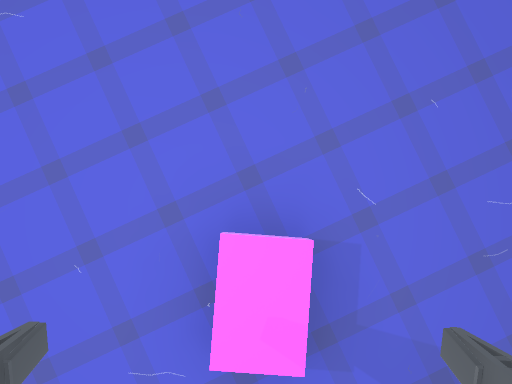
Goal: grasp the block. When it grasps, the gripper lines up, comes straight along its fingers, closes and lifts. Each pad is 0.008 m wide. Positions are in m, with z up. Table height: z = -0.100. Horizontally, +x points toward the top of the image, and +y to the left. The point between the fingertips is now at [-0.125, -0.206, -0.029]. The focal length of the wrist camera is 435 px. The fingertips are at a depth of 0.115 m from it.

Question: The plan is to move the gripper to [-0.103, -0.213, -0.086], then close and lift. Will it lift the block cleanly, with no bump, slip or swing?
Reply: Yes
